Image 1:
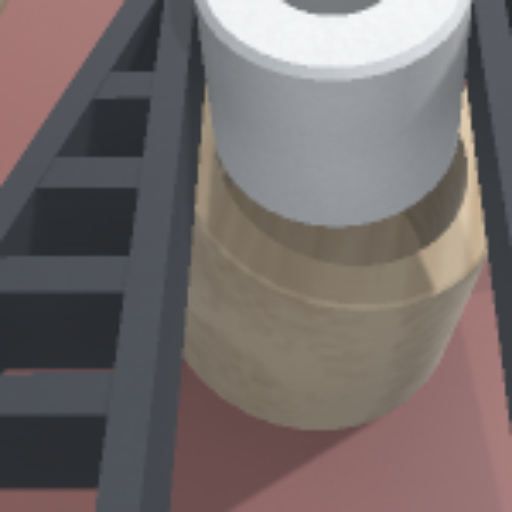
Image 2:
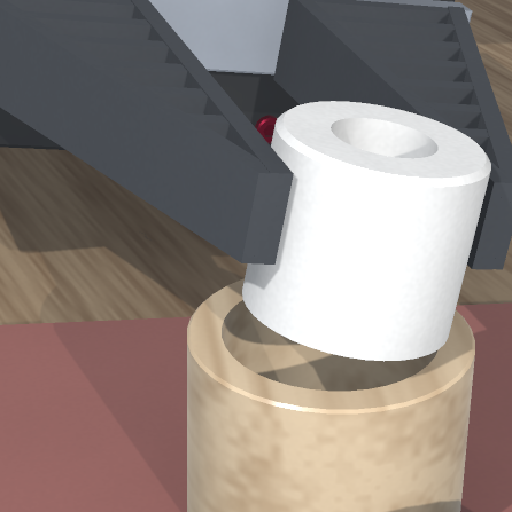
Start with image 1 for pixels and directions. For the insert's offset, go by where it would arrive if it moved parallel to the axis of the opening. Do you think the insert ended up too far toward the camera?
No
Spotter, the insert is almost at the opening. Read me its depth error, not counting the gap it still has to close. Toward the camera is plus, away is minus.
-0.9 mm
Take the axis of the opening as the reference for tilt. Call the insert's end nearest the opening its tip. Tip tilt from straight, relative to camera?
3° away from the camera.
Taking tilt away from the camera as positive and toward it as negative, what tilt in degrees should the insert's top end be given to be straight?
+3°
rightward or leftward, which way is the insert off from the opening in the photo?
leftward
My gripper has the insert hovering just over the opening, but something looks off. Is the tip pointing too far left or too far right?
Too far right.
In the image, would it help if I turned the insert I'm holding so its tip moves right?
No
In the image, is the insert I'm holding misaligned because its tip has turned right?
Yes
